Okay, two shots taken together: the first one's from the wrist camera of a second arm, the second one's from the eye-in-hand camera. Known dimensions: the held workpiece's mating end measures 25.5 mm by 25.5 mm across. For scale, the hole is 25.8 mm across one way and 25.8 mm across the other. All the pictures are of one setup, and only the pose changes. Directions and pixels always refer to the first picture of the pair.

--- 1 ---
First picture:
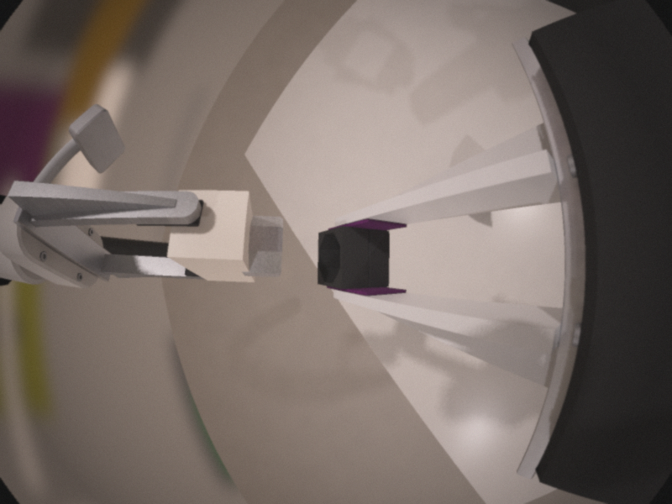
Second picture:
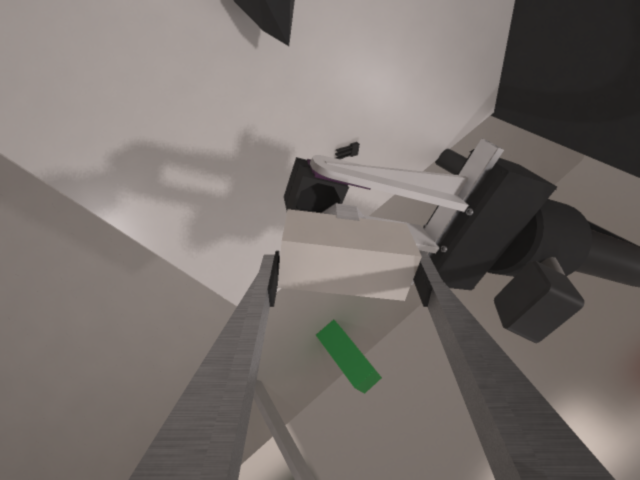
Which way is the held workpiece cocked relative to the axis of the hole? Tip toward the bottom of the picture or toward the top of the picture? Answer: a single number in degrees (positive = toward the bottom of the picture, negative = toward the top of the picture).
0

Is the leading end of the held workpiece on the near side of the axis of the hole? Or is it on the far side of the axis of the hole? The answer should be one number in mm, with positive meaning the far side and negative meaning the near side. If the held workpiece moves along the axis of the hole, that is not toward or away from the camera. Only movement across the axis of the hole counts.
-6.4
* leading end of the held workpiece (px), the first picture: (281, 247)

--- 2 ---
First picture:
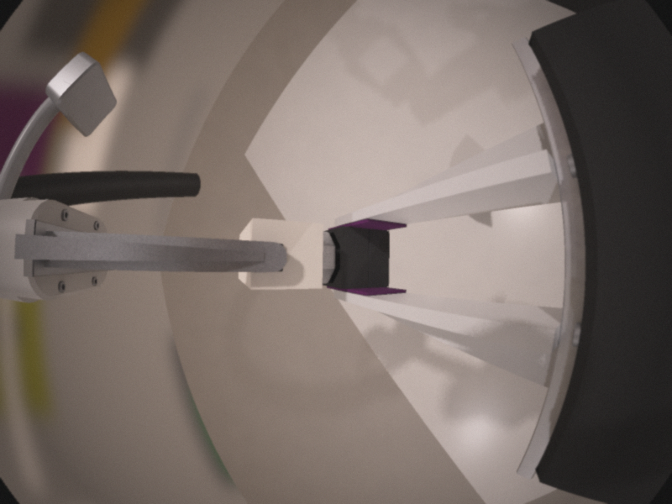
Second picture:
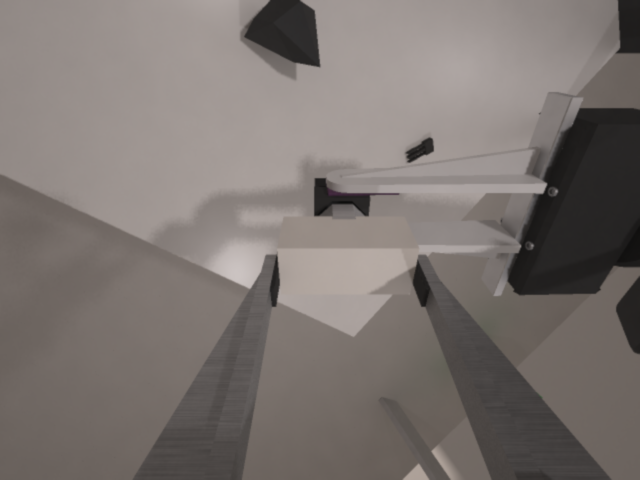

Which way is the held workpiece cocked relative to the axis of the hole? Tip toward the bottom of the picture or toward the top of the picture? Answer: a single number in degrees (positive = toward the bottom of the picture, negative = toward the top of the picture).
0

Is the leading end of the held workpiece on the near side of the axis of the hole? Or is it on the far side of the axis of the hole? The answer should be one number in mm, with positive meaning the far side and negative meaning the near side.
0.0
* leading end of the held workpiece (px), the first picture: (324, 257)

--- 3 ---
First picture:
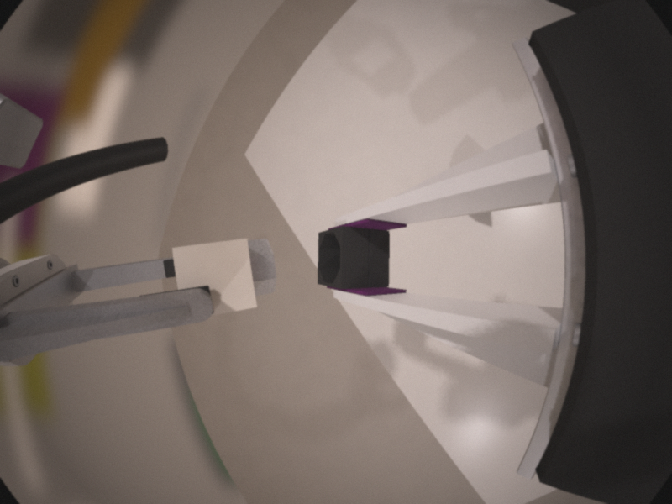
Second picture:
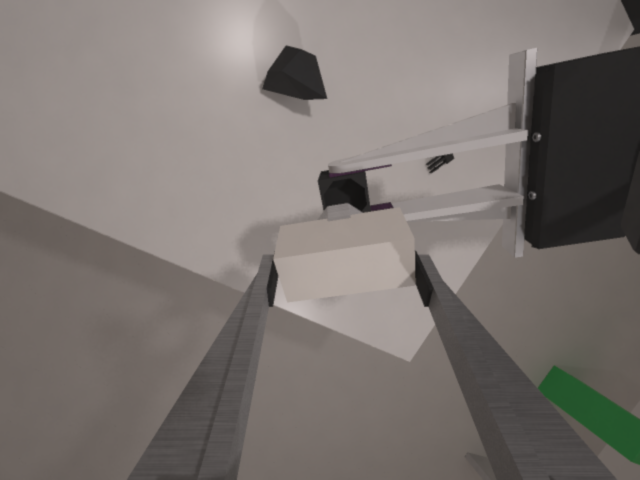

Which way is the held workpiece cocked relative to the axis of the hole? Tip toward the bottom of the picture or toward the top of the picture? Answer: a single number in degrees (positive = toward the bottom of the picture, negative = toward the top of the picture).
-9

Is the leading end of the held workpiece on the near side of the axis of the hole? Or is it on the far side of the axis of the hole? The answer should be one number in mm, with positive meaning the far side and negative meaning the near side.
2.8
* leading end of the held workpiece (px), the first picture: (268, 265)
